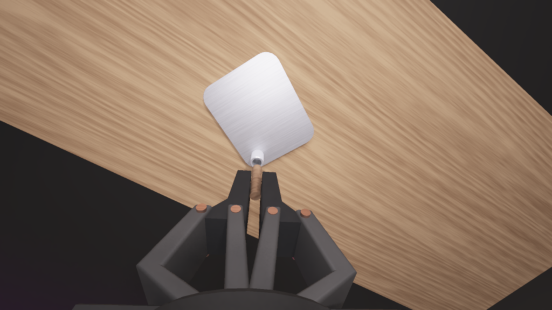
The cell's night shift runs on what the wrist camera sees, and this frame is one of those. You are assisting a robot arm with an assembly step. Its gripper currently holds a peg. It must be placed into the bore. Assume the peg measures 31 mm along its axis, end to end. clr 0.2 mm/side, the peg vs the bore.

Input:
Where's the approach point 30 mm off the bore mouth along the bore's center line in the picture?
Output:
(254, 183)
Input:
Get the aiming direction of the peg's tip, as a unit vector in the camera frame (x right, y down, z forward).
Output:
[-0.03, -0.47, 0.88]
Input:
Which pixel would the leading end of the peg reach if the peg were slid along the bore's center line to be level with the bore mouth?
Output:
(257, 163)
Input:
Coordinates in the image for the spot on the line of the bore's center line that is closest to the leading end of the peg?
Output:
(256, 167)
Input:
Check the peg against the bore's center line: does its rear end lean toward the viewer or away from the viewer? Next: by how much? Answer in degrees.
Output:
away, 5°
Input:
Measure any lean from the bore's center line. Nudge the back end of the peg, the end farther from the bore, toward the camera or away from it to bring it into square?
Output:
Toward the camera
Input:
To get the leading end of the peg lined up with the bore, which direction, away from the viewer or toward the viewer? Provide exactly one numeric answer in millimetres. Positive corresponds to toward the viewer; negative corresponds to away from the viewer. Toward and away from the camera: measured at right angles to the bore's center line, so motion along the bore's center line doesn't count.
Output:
+0.7
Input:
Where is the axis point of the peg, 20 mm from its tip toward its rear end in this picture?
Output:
(256, 185)
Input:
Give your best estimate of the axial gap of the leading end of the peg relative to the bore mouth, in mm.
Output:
7.5 mm
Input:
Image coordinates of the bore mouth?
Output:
(256, 162)
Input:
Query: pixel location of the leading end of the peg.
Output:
(257, 168)
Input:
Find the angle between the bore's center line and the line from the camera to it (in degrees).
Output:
26°
